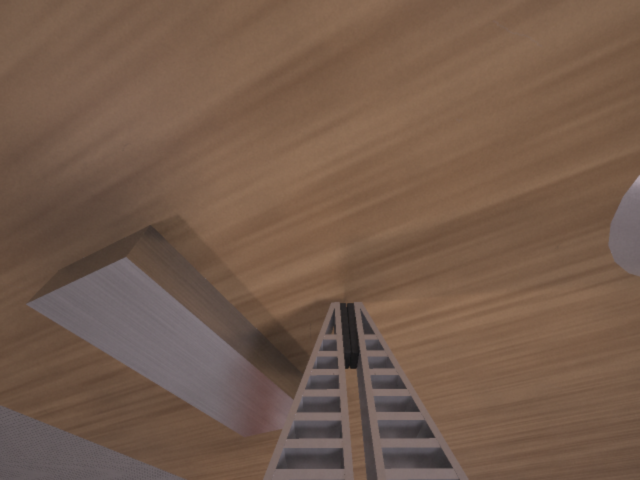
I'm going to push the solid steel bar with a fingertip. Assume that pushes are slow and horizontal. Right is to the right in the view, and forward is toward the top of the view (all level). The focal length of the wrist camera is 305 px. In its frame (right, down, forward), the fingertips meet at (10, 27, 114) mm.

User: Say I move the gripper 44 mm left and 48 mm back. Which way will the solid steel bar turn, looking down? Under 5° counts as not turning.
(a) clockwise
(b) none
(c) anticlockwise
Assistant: a

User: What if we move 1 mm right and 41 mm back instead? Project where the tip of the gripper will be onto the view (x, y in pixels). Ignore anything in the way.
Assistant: (343, 369)
